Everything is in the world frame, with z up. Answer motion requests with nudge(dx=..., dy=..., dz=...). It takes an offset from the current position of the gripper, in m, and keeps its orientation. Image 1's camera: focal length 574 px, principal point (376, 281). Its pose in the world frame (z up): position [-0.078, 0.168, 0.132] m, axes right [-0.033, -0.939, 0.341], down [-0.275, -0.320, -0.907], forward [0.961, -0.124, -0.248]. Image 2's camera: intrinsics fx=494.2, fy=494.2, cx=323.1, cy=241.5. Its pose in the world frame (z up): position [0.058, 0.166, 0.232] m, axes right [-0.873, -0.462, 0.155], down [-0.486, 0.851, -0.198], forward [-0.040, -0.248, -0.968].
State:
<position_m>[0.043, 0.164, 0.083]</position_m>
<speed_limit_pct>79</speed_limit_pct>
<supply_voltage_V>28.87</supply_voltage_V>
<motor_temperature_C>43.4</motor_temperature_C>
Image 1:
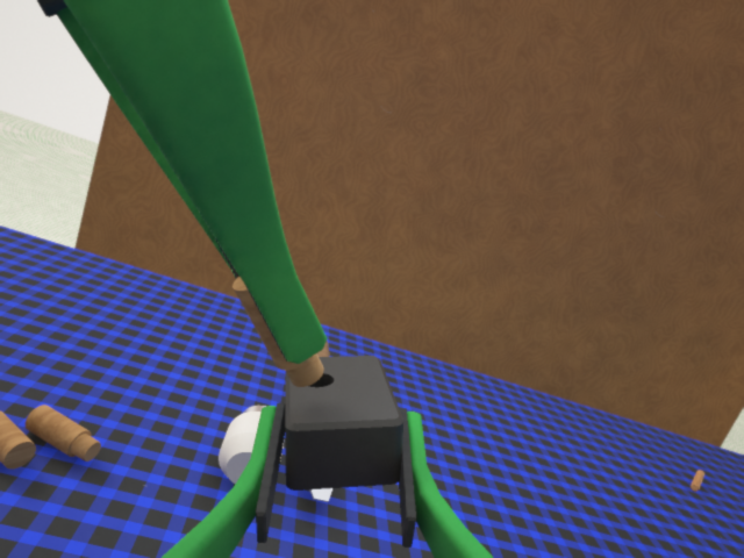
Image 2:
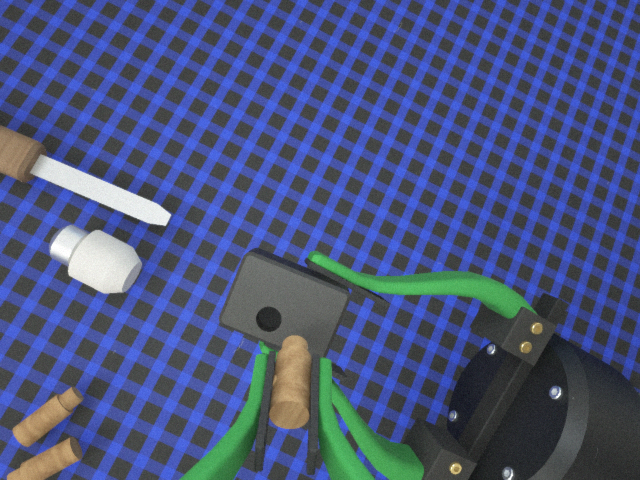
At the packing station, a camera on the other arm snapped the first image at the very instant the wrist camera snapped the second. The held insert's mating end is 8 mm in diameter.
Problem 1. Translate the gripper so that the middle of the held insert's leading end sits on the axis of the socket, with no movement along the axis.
nudge(dx=0.011, dy=-0.001, dz=0.000)
